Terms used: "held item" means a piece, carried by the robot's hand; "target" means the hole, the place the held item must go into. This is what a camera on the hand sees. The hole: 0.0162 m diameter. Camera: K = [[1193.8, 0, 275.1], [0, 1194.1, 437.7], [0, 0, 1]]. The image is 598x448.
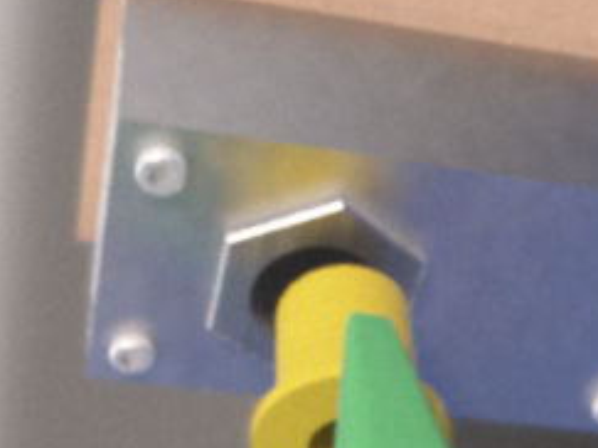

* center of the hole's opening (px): (315, 298)
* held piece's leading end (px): (342, 318)
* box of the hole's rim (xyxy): [249, 245, 380, 347]
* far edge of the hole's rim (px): (321, 346)
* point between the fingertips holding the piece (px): (339, 401)
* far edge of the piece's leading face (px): (348, 367)
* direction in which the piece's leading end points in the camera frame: [0.00, -0.72, 0.69]
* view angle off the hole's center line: 40.3°
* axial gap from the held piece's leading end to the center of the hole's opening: 5.0 mm
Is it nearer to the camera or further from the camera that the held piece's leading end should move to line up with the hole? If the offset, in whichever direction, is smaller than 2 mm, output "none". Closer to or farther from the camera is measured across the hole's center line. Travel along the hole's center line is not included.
none
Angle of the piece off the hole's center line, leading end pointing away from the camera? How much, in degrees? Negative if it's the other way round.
+1.1
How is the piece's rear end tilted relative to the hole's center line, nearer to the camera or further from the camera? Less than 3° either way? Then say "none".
none
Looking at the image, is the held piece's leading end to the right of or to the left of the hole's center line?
right
